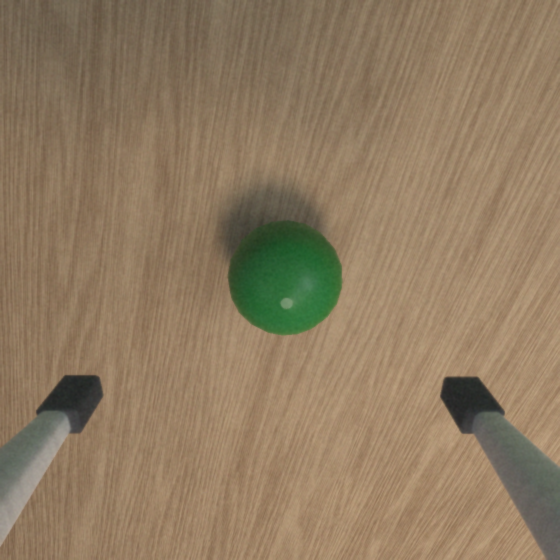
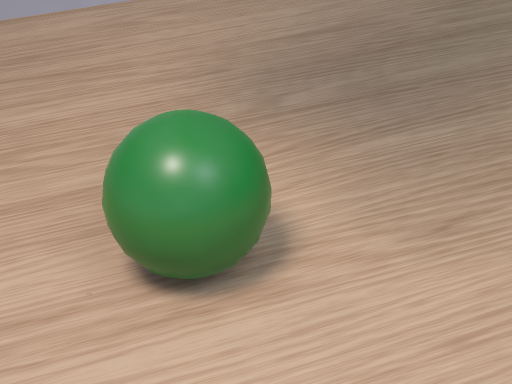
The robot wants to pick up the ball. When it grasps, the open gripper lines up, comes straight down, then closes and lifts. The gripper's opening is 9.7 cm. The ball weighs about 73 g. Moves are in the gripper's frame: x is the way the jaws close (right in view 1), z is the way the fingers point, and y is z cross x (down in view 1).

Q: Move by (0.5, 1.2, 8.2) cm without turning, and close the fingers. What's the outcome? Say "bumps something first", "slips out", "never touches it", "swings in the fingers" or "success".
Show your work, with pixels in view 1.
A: Open fingertips: (185, 298) and (382, 300)
Their height above the table: 5.4 cm
Way in: clear.
The fingers overlap it by 0.8 cm from their tips.
They meet a corner or a slope.
That's too steep for friction to hold.
Answer: slips out

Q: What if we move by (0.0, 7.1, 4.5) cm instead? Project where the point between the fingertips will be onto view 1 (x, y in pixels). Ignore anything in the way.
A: (272, 449)

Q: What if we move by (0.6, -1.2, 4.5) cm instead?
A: (289, 285)

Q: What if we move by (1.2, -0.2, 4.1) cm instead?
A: (306, 313)

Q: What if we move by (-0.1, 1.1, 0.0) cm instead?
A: (270, 415)

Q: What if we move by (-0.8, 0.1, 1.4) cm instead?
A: (247, 361)

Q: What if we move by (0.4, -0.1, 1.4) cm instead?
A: (284, 355)
